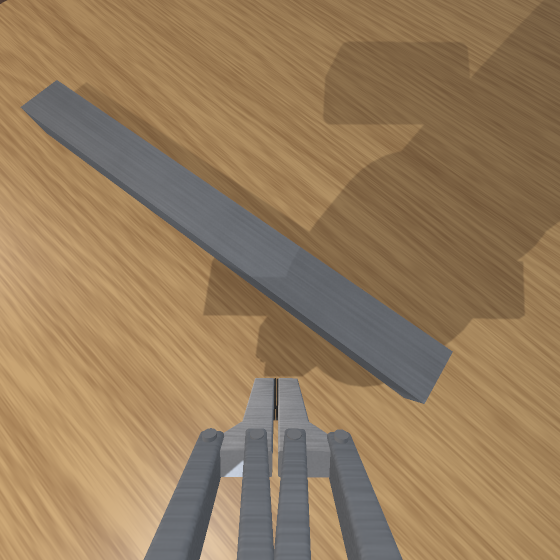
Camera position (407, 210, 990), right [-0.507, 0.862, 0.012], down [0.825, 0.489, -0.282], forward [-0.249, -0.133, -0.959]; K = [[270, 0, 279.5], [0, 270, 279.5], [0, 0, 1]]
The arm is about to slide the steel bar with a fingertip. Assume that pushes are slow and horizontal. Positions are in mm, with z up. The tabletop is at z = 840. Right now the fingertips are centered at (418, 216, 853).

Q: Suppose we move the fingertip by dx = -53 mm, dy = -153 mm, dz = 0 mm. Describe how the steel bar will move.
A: It slides along with almost no turn.

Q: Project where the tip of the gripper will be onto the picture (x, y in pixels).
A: (101, 166)
